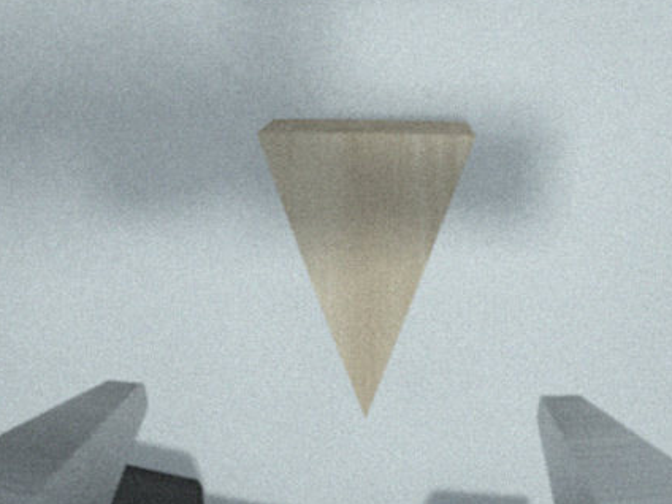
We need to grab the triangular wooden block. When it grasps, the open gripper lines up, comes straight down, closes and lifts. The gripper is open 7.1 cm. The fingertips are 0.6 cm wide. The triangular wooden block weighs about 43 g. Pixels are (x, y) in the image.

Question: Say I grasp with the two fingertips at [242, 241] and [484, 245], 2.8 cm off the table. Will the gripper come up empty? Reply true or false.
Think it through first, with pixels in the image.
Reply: Way in: clear.
Between the pads: nothing. They close 0.5 cm short of it.
Answer: true
